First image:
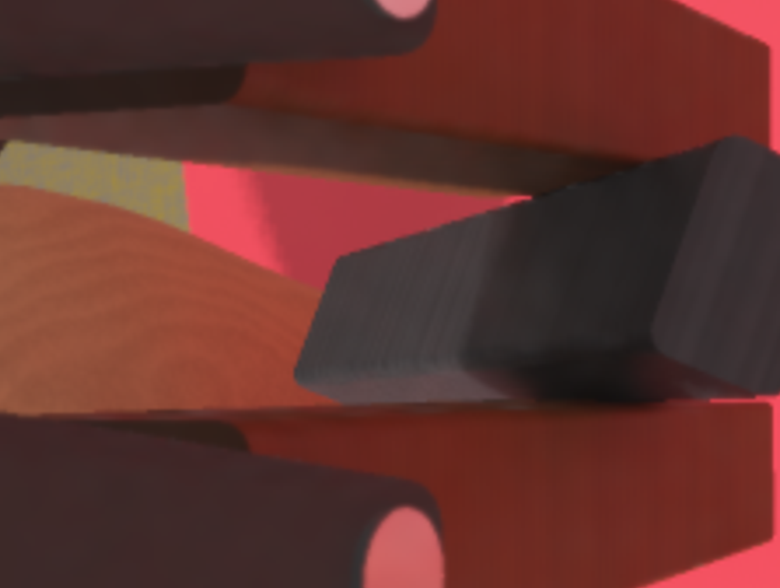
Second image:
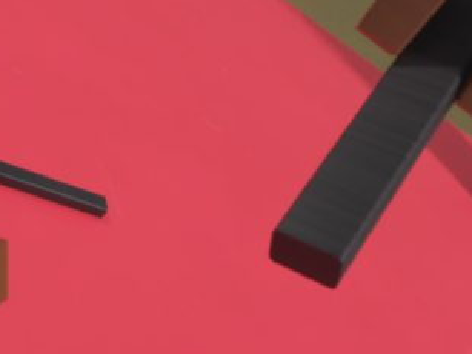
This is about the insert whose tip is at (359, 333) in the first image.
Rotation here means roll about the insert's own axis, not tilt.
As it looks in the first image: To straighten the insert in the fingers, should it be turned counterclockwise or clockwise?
counterclockwise

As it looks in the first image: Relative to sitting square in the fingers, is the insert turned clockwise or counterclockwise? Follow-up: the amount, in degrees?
clockwise, 22°
